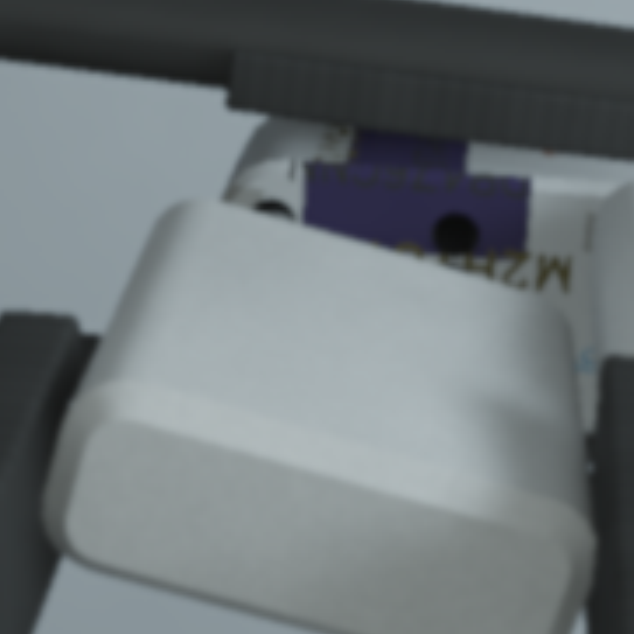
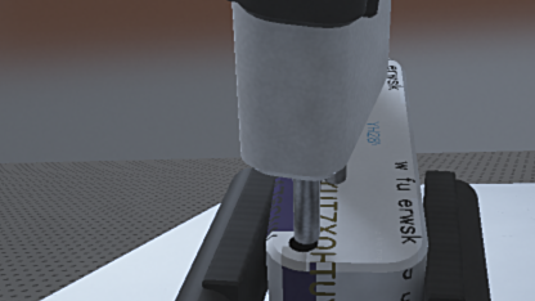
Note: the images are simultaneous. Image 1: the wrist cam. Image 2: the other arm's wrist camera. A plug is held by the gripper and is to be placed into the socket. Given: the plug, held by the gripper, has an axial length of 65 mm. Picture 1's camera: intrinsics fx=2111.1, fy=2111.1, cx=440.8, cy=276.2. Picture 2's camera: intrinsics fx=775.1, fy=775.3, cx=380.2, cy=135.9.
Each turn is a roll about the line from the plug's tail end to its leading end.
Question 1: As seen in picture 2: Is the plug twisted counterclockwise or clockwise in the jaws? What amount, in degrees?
Clockwise, 13 degrees
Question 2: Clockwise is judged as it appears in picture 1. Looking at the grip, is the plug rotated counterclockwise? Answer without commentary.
No
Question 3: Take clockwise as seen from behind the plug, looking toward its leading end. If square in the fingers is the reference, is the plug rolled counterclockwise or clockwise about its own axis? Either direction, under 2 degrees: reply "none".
Clockwise
